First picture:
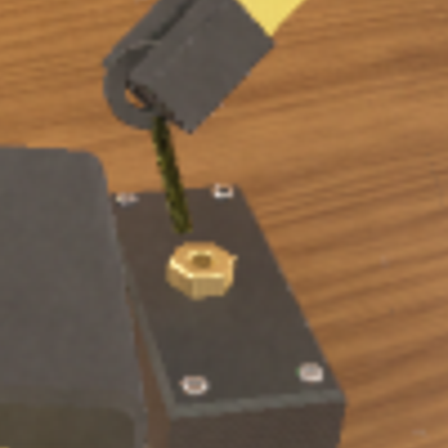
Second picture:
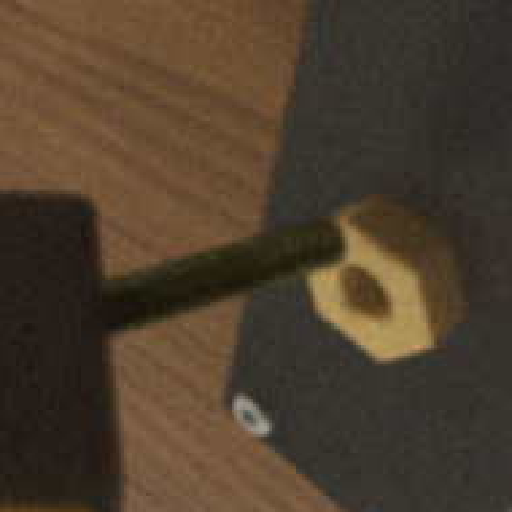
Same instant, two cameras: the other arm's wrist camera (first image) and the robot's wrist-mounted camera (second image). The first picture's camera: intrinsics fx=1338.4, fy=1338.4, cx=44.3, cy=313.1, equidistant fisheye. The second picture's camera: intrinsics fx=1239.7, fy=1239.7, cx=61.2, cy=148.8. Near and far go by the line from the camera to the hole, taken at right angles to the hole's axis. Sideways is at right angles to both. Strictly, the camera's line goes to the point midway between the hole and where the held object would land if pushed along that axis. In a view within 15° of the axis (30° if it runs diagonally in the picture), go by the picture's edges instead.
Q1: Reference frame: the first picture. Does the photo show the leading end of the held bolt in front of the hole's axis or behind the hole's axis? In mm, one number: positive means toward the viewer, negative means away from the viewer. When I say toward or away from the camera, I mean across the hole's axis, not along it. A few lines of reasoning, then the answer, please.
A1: The first picture: leading end at (183, 230), hole at (202, 259)
The second picture: leading end at (330, 240), hole at (360, 295)
Let g be the gap along the axis, d the offset away from the first picture's camera, and s the offset to the right in the first picture
s ≈ -4.0 mm
In the first picture it looks 5.4 mm out along the axis: 0.83 g + 0.55 d + 0.01 s = 5.4
In the second picture it looks -1.0 mm out along the axis: 0.81 g - 0.58 d - 0.04 s = -1.0
Solving: g = 2.7 mm, d = 5.8 mm
Final answer: -5.8
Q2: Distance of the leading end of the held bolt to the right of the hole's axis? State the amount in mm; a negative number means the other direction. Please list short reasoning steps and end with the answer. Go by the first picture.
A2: Leading end at (183, 230), hole at (202, 259)
Gap along the axis ≈ 2.7 mm
Pushed straight in, it lands at (182, 241)
Its miss has a component of 20.7 px to the left
Scale that way ≈ 5.12 px/mm
Offset = 20.7 / 5.12 = 4.0 mm
Final answer: -4.0
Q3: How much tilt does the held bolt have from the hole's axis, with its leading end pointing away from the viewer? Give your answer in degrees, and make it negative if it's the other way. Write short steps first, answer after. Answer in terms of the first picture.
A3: If it were straight, the held bolt would be seen about 58° from end-on
It's seen about 66° from end-on
Its rear end leans 66 - 58 = 8° away from the viewer, so its leading end points toward the viewer
Final answer: -8
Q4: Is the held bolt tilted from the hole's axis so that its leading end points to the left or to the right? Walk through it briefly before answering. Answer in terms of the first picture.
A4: Leading end at (183, 230)
30 mm back along its center line: (149, 88)
If it were straight, that would be at (191, 92)
The difference has a component of 43.3 px to the left
At about 5.39 px/mm, that's 43.3 / 5.39 = 8.0 mm
Its rear end leans asin(8.0 / 30) = 15° that way, so its leading end points to the right
Final answer: Right
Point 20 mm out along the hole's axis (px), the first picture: (208, 169)
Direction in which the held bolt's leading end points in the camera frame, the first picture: [0.25, 0.86, 0.44]
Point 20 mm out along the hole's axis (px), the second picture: (181, 443)
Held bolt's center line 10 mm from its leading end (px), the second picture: (222, 273)
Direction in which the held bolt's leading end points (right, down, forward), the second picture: [0.86, -0.20, 0.47]
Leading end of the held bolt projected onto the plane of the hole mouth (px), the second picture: (353, 222)
